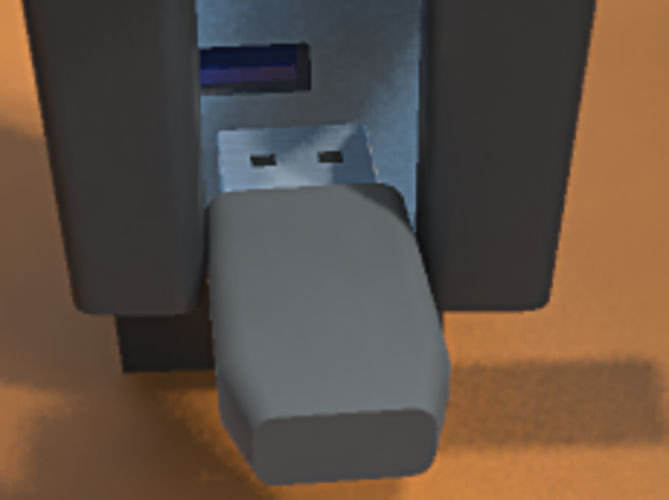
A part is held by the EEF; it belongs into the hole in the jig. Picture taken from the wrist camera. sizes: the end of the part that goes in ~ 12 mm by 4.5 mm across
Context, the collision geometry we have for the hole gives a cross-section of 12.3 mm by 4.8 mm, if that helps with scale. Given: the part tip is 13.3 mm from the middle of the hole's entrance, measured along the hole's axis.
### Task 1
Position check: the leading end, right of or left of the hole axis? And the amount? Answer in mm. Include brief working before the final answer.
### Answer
Leading end at (291, 150), hole at (241, 70)
Gap along the axis ≈ 13.3 mm
Pushed straight in, it lands at (291, 71)
Its miss has a component of 49.8 px right
Scale that way ≈ 11.33 px/mm
Offset = 49.8 / 11.33 = 4.4 mm
So: 4.4 mm right
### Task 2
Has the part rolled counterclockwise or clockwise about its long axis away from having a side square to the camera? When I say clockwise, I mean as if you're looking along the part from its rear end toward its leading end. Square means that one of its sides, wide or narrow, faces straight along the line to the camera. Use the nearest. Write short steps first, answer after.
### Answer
Across its leading end, its midline runs from (217, 154) to (364, 146)
Square to the camera, that would run from (219, 163) to (363, 137)
So it's rolled about 8° clockwise
So: Clockwise
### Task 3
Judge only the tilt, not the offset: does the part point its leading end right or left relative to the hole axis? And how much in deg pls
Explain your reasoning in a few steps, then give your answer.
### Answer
Leading end at (291, 150)
30 mm back along its center line: (329, 362)
If it were straight, that would be at (291, 383)
The difference has a component of 36.7 px right
At about 14.99 px/mm, that's 36.7 / 14.99 = 2.4 mm
Its rear end leans asin(2.4 / 30) = 5° that way, so its leading end points left
So: 5 degrees left
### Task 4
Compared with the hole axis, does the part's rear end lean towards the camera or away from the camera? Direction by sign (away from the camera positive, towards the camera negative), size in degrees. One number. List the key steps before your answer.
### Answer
If it were straight, the part would be seen about 31° from end-on
It's seen about 28° from end-on
Its rear end leans 31 - 28 = 3° towards the camera, so its leading end points away from the camera
So: -3
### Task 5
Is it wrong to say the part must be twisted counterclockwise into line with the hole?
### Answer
No
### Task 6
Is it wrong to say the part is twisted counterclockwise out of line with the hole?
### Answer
Yes
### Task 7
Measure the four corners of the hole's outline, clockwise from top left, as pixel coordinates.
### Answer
(168, 49), (309, 42), (312, 91), (174, 97)
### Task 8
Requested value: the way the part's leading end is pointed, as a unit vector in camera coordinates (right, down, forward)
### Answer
[-0.08, -0.59, 0.81]
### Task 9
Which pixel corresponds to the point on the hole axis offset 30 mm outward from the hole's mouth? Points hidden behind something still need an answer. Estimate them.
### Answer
(231, 267)
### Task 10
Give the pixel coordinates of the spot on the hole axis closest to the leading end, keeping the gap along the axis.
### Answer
(237, 149)
